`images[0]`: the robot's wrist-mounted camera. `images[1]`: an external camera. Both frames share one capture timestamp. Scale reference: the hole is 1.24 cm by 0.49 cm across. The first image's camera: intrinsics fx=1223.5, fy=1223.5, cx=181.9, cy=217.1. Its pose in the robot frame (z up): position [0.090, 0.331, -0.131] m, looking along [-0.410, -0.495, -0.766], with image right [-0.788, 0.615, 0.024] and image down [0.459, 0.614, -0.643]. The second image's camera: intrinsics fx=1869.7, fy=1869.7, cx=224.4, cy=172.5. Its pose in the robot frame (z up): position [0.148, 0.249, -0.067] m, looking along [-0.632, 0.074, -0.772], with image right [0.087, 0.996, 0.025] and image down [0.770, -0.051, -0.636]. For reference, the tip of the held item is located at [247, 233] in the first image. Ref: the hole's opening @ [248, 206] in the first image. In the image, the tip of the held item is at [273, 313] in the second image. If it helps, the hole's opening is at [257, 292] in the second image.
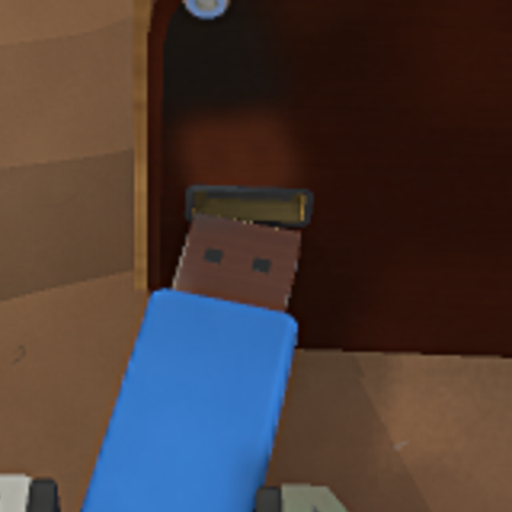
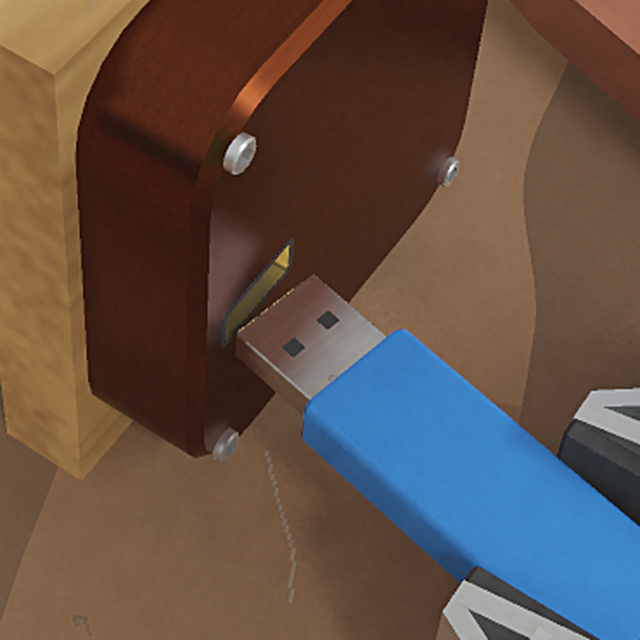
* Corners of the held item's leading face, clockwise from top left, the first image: [195, 210], [302, 231], [298, 256], [194, 236]
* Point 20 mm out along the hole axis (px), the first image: [249, 356]
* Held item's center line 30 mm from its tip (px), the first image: [183, 468]
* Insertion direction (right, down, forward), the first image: [0.03, -0.77, 0.64]
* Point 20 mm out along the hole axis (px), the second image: [412, 382]
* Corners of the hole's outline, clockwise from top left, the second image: [289, 243], [287, 269], [224, 342], [226, 317]
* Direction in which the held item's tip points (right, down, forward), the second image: [-0.68, -0.58, 0.45]
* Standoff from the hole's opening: 2 mm
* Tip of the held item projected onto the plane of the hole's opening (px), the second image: [256, 303]
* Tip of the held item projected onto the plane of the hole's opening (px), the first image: [247, 218]

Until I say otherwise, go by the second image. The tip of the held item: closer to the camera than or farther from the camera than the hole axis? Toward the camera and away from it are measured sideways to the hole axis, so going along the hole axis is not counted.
Farther

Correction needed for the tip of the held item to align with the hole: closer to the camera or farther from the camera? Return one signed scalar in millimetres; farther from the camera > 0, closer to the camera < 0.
-2

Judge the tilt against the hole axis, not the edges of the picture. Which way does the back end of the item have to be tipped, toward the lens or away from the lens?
Away from the lens

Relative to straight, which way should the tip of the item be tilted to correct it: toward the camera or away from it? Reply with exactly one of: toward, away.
toward

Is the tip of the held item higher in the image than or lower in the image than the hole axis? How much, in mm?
Lower, 1 mm

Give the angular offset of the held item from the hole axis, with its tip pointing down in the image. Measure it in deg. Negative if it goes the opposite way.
-10.3

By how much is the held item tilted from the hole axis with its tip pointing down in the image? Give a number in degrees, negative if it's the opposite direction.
-10.3

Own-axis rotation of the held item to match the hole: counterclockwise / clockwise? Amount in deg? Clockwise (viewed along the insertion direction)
Clockwise, 0.9°

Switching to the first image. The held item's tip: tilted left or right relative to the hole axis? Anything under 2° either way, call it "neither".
Right

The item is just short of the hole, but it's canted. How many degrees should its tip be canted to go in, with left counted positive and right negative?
+12.0°
